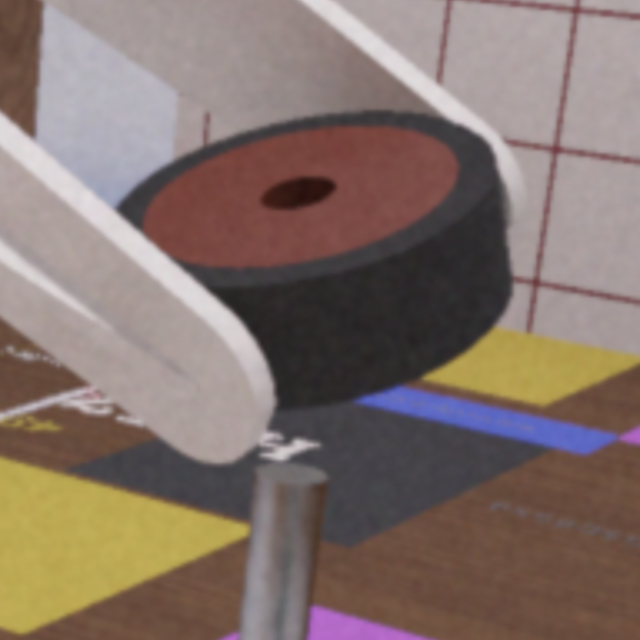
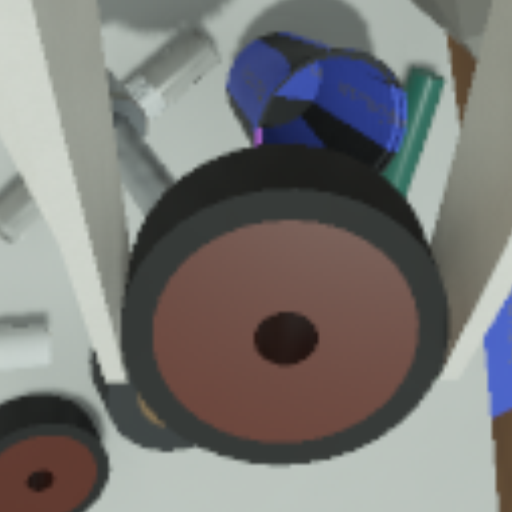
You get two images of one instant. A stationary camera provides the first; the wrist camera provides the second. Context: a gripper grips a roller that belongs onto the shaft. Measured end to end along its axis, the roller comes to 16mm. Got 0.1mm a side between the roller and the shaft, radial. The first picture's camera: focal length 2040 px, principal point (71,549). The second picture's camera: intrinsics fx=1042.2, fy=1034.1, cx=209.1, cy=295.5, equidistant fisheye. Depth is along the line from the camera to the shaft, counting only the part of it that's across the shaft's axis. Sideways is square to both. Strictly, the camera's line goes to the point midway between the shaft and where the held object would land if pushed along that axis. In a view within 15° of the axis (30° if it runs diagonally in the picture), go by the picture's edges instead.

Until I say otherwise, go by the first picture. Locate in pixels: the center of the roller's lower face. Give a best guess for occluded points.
(321,316)
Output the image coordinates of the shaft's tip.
(291,473)
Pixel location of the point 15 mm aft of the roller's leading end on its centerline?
(300,202)
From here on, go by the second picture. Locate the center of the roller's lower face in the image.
(280,280)
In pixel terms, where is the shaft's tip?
(199,250)
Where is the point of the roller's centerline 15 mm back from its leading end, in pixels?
(285,334)
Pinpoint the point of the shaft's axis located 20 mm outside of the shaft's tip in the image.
(246,313)
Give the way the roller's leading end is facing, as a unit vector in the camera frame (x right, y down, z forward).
[0.01, -0.51, 0.86]
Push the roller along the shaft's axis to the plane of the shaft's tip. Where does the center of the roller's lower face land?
(235,226)
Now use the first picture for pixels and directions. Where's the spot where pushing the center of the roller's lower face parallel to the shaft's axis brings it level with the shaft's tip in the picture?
(304,459)
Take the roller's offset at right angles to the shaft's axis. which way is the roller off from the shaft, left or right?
right
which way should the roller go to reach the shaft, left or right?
left
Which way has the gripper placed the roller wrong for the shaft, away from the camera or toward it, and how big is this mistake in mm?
Away from the camera, 7.0 mm.
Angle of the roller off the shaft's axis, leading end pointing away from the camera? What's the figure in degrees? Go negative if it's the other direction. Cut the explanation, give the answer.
16
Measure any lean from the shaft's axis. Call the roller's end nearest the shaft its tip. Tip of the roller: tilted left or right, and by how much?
Right by 15°
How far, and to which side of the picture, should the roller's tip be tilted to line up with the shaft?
15° to the left
